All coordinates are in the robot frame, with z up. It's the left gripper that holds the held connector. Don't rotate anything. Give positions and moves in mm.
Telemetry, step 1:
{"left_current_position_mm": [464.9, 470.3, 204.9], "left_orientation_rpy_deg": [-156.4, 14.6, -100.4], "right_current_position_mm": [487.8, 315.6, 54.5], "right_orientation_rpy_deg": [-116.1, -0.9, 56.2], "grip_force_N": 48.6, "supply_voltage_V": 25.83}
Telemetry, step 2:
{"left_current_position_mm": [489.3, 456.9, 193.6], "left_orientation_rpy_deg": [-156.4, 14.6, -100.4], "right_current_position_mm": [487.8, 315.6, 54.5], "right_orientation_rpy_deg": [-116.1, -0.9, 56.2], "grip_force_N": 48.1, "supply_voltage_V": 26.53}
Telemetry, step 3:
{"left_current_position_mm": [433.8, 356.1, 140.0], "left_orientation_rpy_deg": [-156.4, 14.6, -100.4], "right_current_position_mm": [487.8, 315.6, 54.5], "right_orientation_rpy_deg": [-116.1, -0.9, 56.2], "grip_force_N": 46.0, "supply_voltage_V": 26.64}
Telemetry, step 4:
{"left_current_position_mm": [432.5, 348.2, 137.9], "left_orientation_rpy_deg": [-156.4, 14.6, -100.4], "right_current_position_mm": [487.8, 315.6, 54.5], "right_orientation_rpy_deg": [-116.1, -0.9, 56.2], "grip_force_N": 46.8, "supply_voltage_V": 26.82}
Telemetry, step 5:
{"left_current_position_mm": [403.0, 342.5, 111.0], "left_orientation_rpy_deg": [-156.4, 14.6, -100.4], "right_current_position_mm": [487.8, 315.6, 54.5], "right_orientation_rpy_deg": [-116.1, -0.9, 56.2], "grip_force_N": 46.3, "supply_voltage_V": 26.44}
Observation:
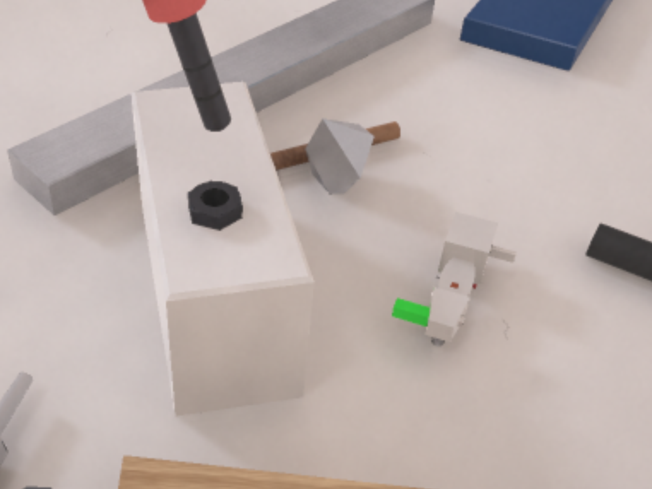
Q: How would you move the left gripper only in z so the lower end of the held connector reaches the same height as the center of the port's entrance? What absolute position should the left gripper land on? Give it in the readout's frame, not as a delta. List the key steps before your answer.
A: Now at [403.0, 342.5, 111.0]
Move by [0.0, 0.0, -24.7]
x: 403.0 + 0.0 = 403.0
y: 342.5 + 0.0 = 342.5
z: 111.0 - 24.7 = 86.3
Answer: [403.0, 342.5, 86.3]
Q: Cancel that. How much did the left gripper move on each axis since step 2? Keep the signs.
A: [-86.3, -114.4, -82.6]
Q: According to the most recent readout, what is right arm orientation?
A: [-116.1, -0.9, 56.2]
